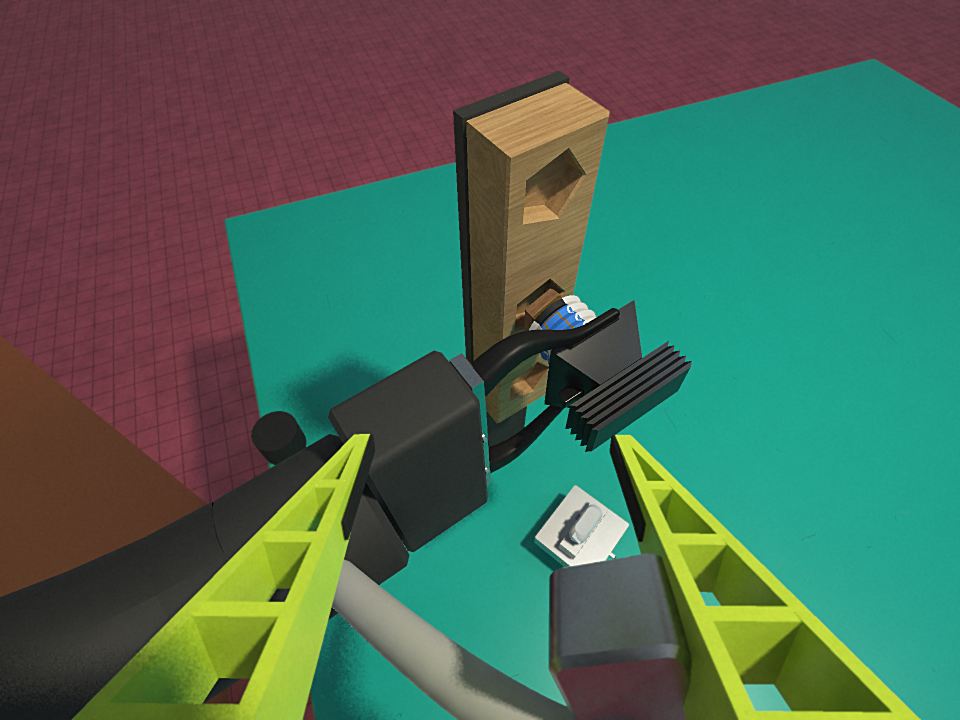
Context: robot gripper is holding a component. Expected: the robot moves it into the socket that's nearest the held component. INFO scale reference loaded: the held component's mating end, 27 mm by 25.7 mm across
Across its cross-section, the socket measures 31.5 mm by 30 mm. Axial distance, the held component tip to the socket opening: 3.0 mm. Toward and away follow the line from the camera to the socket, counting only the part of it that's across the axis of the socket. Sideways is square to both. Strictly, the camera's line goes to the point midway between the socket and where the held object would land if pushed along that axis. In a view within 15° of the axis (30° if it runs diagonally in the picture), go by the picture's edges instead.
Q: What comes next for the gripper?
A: Twist the component 2° clockwise, as seen from its rear end. Then slide it straight in.
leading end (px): (541, 309)
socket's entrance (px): (538, 306)
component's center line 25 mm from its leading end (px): (573, 341)
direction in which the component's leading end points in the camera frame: [-0.56, -0.68, 0.48]
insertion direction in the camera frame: [-0.56, -0.68, 0.48]
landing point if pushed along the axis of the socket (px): (538, 305)
